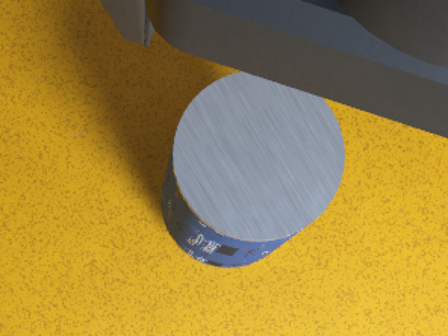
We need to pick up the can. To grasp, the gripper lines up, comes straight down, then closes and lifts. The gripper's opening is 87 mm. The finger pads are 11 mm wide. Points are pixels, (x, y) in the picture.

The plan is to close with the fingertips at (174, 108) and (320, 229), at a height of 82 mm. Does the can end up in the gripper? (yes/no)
yes
